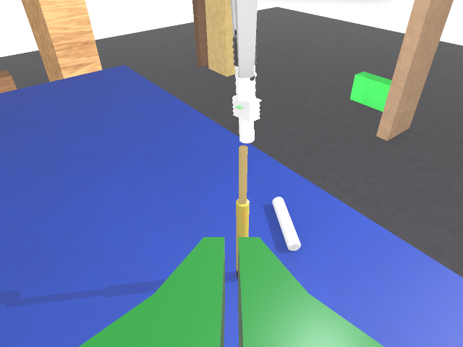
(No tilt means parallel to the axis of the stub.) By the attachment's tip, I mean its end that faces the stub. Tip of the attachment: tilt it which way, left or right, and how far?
2° to the left

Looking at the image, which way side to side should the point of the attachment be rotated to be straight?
Left

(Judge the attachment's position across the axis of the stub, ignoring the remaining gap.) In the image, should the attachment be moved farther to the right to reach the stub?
No

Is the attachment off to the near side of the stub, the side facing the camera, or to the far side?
far

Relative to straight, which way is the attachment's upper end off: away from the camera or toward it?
Its upper end is off away from the camera.

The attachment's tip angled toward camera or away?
toward

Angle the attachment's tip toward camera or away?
away
